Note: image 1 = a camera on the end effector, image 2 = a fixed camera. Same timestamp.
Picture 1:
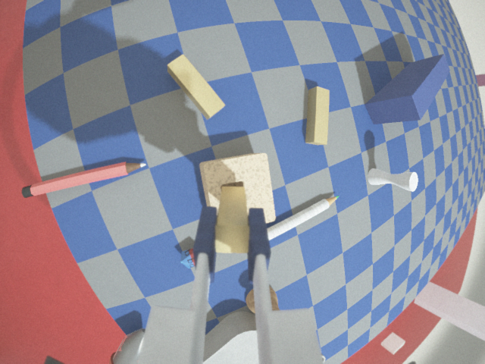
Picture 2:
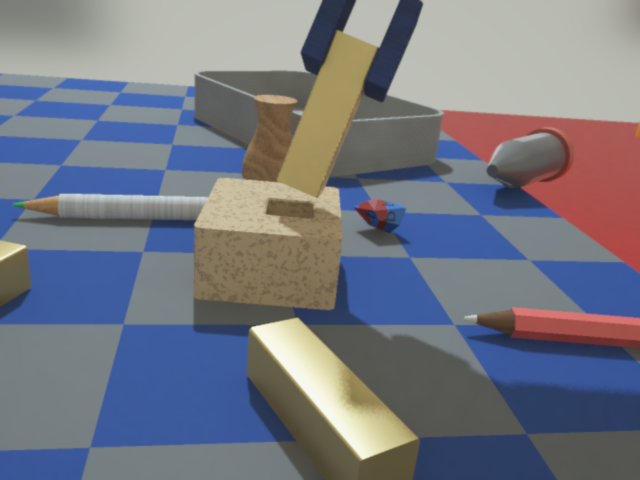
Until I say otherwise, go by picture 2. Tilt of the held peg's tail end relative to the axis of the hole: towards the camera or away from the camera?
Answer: away
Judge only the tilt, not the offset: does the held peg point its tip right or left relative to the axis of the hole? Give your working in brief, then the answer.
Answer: Tip at (299, 187)
50 mm back along its center line: (354, 52)
If it were straight, that would be at (312, 41)
The difference has a component of 44.3 px right
At about 3.0 px/mm, that's 44.3 / 3.0 = 14.8 mm
Its tail end leans asin(14.8 / 50) = 17° that way, so its tip points left
So: left
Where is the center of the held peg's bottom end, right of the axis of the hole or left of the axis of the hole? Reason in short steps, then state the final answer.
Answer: Tip at (299, 187), hole at (290, 207)
Gap along the axis ≈ 8.1 mm
Pushed straight in, it lands at (298, 208)
Its miss has a component of 7.8 px right
Scale that way ≈ 2.76 px/mm
Offset = 7.8 / 2.76 = 2.8 mm
So: right
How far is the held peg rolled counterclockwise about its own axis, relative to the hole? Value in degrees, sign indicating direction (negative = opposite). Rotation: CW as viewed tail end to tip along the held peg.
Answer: -10
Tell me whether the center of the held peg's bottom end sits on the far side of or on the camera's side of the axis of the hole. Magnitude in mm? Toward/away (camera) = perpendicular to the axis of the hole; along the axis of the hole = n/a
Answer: far side, 0.1 mm
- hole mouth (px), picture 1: (233, 194)
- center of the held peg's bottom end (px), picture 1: (233, 197)
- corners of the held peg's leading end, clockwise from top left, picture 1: (222, 186), (244, 186), (243, 207), (221, 207)
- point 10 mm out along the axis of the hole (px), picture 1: (237, 196)
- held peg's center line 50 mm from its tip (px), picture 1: (232, 235)
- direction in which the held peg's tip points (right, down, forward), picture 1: [-0.04, -0.30, 0.95]
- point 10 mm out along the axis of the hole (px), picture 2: (292, 181)
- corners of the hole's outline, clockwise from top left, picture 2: (268, 198), (313, 202), (313, 218), (265, 214)
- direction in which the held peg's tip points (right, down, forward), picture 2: [-0.38, 0.90, 0.22]
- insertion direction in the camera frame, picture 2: [-0.09, 0.92, 0.39]
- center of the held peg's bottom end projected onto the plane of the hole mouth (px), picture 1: (230, 195)
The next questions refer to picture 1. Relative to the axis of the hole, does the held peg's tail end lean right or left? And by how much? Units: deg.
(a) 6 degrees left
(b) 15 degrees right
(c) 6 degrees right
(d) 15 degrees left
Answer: d
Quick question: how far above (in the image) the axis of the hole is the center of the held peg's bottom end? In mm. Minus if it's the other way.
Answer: -0.6
